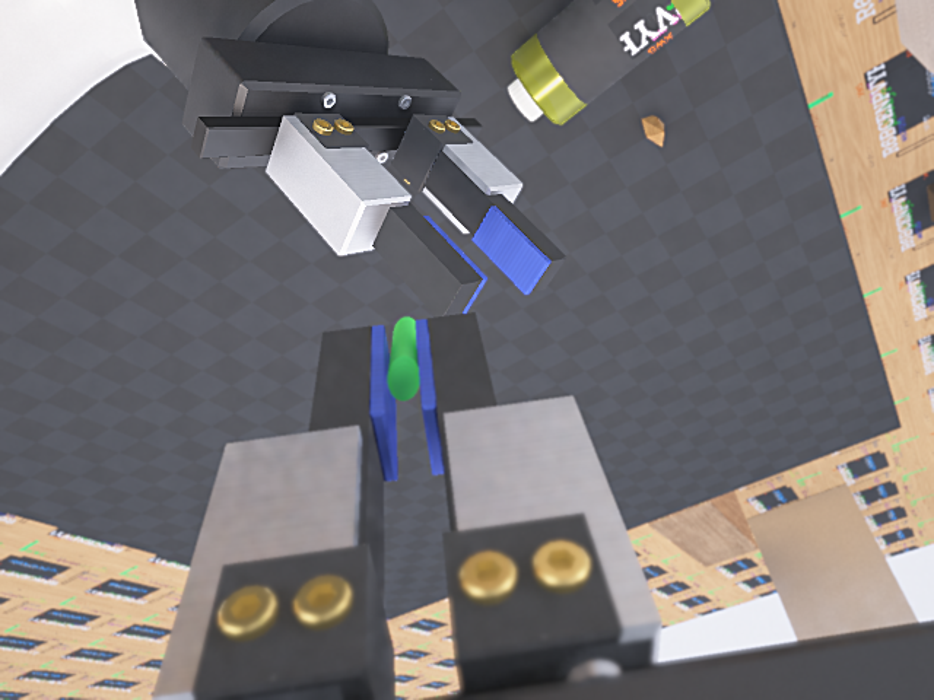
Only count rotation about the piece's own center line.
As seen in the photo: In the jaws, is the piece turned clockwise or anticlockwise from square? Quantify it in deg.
clockwise, 11°
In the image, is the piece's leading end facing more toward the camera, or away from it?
away
